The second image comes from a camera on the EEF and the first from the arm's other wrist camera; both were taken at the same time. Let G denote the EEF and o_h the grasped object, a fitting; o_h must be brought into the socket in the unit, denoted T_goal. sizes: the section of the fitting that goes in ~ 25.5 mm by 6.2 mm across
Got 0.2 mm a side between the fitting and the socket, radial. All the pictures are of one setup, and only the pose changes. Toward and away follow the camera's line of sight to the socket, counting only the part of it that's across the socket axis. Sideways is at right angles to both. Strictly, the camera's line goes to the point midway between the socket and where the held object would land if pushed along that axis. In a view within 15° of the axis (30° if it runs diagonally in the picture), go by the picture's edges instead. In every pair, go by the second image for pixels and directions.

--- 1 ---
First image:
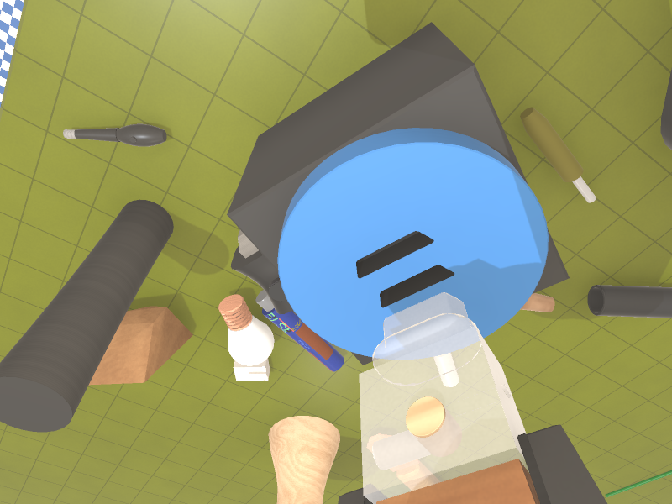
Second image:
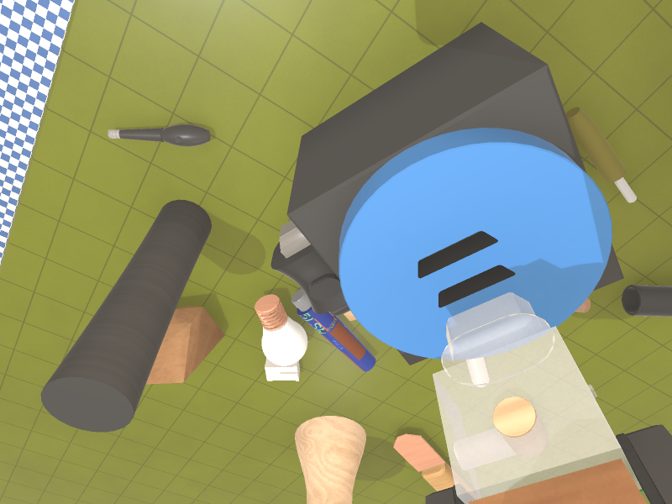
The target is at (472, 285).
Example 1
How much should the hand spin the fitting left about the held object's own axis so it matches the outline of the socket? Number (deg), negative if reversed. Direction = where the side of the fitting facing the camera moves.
0.0
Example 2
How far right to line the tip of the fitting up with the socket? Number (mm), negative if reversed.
0.1
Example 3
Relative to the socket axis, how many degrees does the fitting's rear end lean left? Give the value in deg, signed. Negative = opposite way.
0.3
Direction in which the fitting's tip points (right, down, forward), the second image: [0.01, -0.57, 0.82]
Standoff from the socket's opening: 12.0 mm

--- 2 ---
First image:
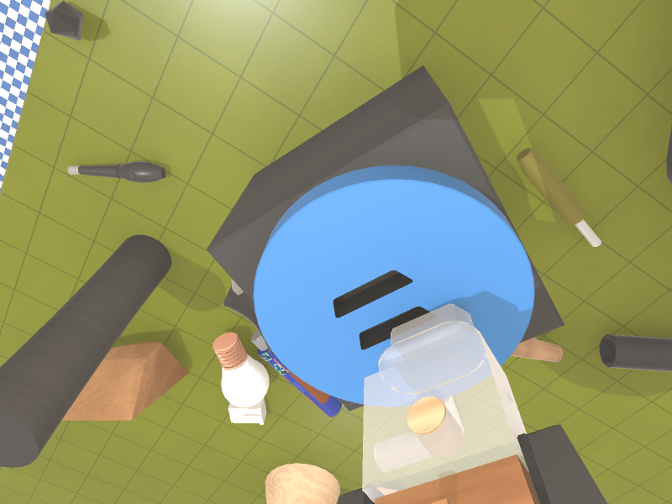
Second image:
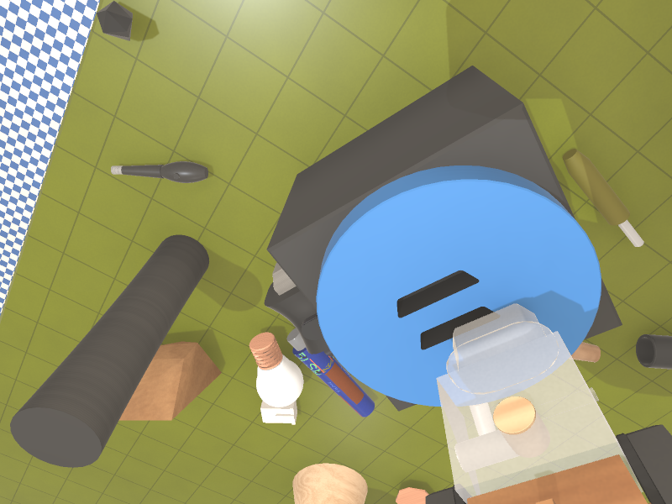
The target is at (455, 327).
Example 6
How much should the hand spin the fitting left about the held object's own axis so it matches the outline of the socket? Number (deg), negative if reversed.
0.7
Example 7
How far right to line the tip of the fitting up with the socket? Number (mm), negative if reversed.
-9.4
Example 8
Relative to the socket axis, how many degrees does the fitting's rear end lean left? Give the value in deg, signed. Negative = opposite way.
0.0
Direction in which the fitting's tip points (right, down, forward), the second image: [0.06, -0.50, 0.87]
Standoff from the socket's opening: 0.2 mm

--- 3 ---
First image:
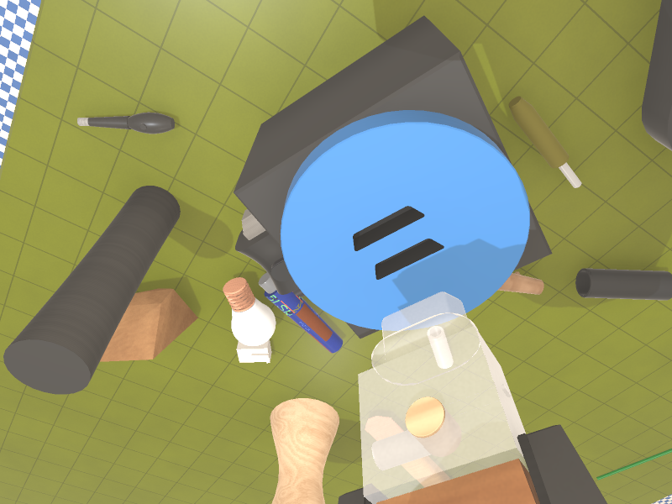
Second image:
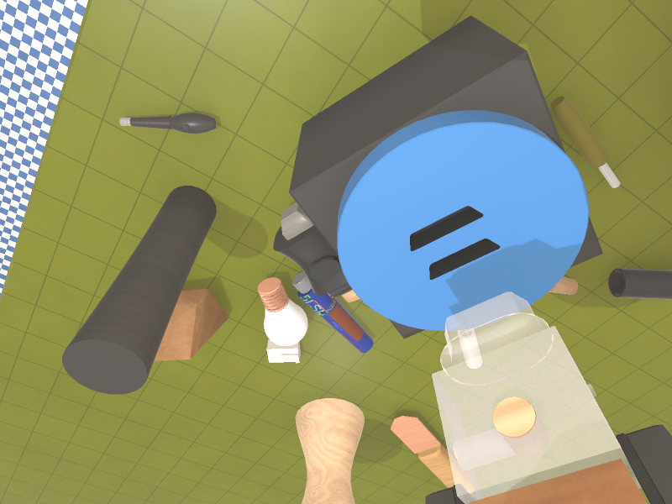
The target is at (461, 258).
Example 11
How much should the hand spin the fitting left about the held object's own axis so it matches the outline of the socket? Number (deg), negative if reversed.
0.0
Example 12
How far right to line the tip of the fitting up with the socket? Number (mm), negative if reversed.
0.0
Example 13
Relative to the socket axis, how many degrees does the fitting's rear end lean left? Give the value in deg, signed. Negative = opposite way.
-0.1
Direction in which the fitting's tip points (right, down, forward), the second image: [0.00, -0.58, 0.82]
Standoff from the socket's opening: 26.0 mm

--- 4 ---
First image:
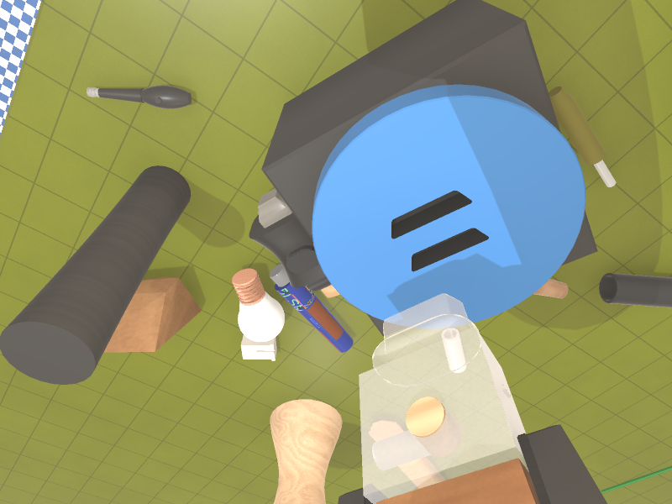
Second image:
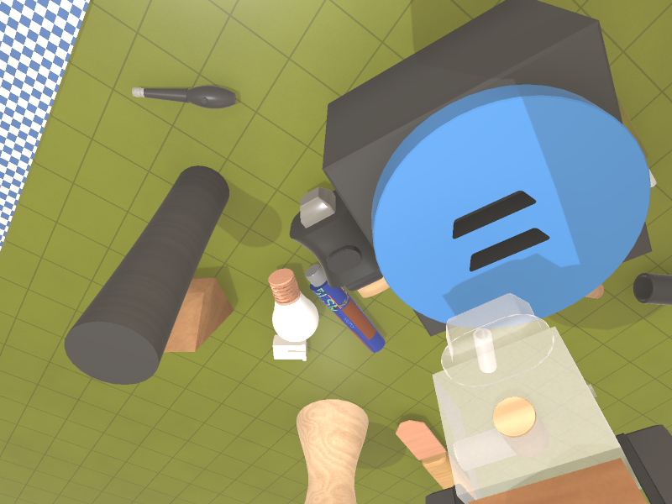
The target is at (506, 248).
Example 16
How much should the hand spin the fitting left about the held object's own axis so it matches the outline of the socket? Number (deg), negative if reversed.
-2.5
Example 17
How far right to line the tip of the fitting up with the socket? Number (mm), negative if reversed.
13.9
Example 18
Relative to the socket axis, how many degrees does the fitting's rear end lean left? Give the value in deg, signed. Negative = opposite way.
0.0
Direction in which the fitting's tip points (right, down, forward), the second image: [0.00, -0.57, 0.82]
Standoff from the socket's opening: 17.9 mm

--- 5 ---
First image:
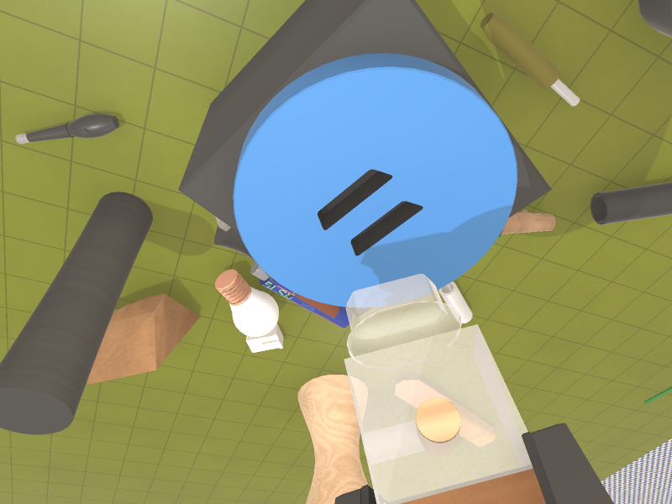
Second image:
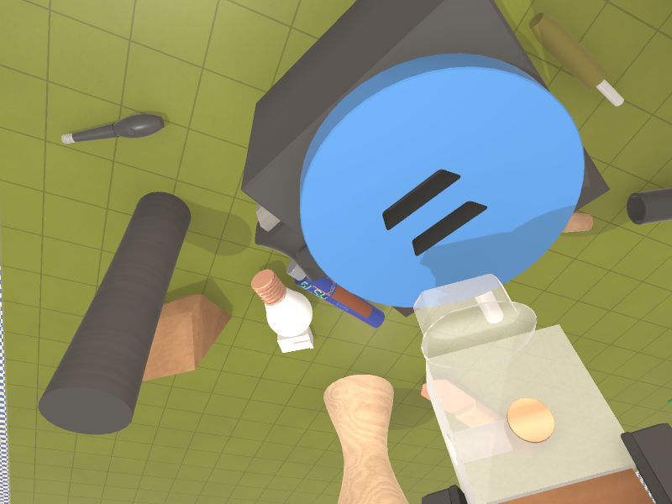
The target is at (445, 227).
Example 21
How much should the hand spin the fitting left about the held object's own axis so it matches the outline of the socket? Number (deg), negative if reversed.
32.0
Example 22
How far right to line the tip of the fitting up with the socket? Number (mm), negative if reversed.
3.4
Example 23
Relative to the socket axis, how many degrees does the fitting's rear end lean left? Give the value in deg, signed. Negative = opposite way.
-3.1
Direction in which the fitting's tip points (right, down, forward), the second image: [-0.19, -0.73, 0.66]
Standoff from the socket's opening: 19.3 mm
